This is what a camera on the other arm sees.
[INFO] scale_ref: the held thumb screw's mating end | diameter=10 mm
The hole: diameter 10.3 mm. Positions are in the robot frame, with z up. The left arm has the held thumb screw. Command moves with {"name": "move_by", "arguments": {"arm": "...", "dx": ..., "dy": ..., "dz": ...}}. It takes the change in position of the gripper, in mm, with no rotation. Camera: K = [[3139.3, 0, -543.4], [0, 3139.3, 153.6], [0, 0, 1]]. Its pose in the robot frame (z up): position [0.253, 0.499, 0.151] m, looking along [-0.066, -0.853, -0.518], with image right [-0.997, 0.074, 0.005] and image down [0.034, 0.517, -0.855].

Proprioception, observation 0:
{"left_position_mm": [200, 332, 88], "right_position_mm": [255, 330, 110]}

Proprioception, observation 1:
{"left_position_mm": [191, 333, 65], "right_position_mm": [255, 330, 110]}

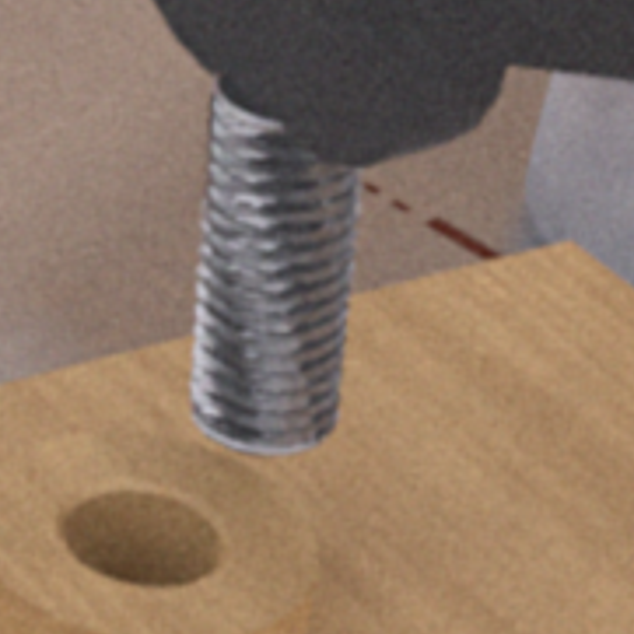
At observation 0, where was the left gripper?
[200, 332, 88]

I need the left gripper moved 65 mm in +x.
{"name": "move_by", "arguments": {"arm": "left", "dx": 65, "dy": 0, "dz": 0}}
